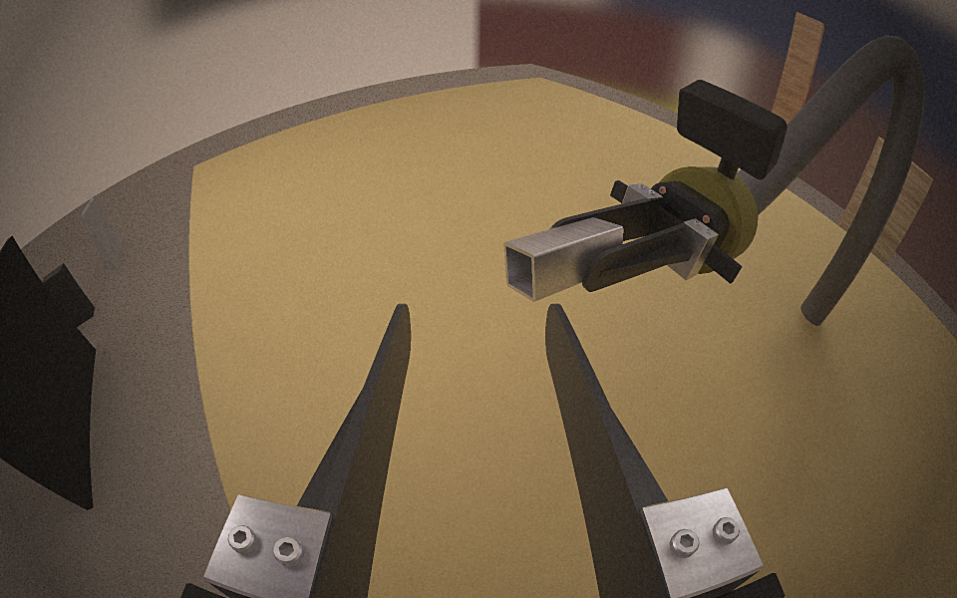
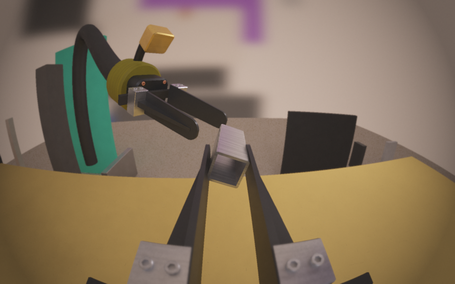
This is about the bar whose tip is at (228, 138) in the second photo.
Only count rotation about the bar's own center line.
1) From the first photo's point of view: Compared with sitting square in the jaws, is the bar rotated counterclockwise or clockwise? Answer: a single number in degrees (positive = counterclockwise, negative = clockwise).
+19
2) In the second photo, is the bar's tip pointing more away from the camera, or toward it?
Away
